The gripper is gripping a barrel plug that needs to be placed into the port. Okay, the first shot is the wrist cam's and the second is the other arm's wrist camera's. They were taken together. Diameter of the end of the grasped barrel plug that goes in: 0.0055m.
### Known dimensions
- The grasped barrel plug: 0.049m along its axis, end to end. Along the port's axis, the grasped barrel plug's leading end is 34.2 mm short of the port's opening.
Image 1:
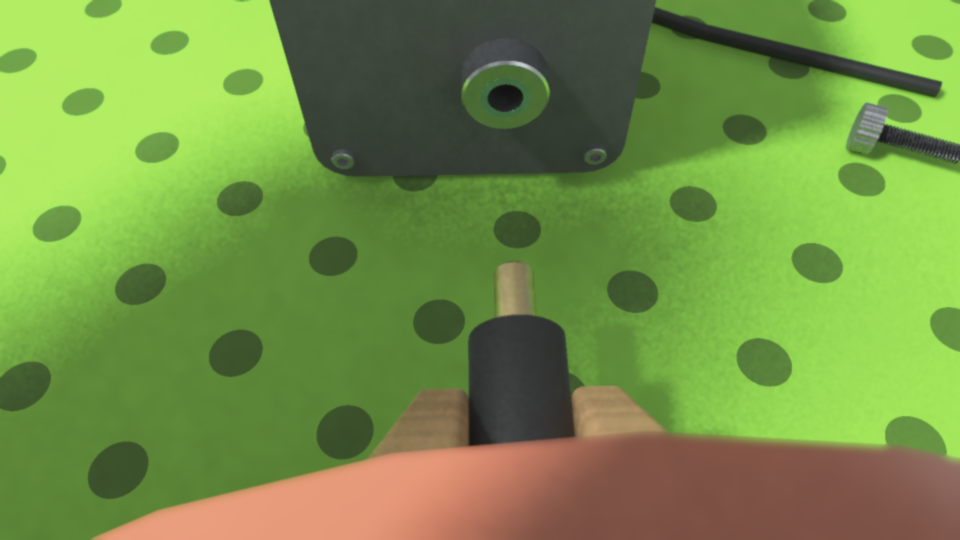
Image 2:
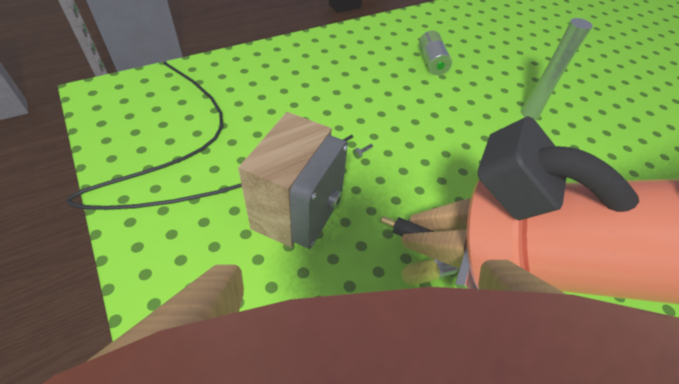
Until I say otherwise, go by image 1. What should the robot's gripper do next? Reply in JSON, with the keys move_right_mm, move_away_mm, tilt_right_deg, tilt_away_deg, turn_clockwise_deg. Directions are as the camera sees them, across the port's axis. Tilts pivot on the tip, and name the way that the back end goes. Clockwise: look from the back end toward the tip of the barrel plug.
{"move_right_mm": 0.0, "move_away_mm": 0.1, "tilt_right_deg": 0, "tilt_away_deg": 0, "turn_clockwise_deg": 0}
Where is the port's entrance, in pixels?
[505, 98]
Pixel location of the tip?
[513, 268]
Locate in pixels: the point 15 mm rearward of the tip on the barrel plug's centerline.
[518, 367]
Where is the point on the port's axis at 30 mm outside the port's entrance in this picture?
[512, 244]
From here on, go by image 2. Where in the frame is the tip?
[381, 218]
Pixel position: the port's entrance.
[338, 201]
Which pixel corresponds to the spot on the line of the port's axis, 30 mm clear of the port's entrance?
[375, 216]
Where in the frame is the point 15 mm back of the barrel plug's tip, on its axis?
[400, 226]
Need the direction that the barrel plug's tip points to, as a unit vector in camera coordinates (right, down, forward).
[-0.90, -0.37, 0.21]
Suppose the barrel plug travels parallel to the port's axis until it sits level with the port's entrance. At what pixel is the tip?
[338, 201]
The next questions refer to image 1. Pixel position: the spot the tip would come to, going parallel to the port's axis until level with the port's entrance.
[505, 97]
